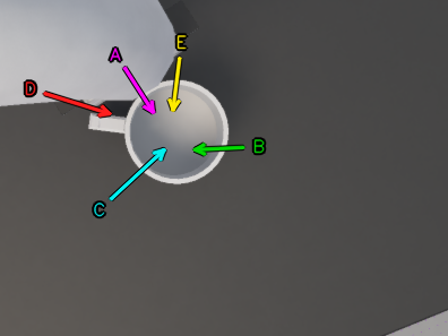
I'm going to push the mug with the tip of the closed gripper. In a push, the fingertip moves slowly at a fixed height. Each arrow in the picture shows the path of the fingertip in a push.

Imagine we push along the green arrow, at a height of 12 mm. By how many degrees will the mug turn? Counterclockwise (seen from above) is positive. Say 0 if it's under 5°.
-19

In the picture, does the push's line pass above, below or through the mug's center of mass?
Below it

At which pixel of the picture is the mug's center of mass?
(167, 131)
